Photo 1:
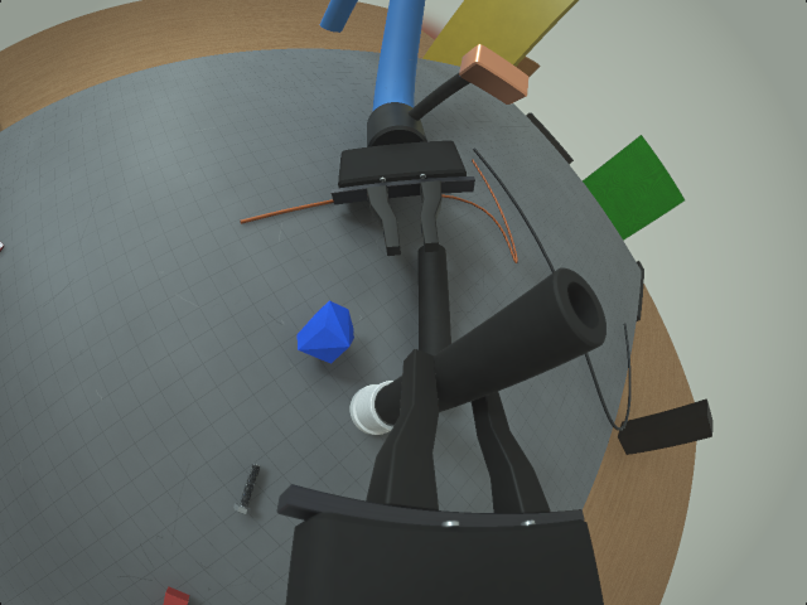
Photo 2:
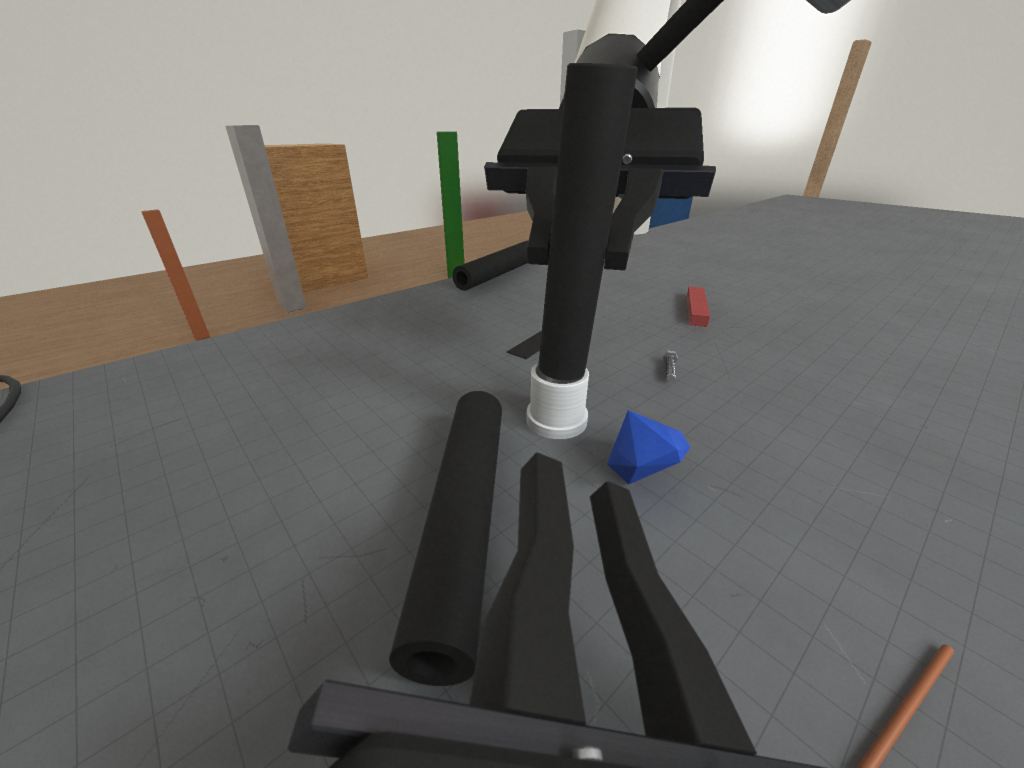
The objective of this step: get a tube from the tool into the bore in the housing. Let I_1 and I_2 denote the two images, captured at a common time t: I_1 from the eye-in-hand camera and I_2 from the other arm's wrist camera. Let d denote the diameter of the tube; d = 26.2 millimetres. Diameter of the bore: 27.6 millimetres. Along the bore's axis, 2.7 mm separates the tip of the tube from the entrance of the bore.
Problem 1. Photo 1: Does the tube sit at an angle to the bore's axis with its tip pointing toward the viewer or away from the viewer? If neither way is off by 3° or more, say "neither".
neither

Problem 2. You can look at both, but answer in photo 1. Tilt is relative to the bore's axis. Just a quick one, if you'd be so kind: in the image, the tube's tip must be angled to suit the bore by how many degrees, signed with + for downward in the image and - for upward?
-5°

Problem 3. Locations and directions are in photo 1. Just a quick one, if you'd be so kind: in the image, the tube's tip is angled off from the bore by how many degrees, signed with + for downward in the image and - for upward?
+5°
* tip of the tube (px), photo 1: (395, 404)
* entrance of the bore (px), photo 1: (394, 405)
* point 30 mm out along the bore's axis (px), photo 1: (419, 399)
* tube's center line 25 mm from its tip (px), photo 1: (413, 396)
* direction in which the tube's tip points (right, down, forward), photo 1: [-0.43, 0.46, 0.78]
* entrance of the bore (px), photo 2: (559, 371)
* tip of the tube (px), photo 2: (561, 367)
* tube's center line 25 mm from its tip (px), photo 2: (567, 327)
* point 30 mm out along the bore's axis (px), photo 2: (563, 321)
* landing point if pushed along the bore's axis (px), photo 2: (561, 371)
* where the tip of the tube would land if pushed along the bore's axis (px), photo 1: (393, 405)

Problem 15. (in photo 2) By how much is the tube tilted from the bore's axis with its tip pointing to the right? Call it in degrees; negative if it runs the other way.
-3

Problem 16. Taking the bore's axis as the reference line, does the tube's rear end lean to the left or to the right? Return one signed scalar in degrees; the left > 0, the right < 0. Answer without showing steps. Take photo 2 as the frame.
-3
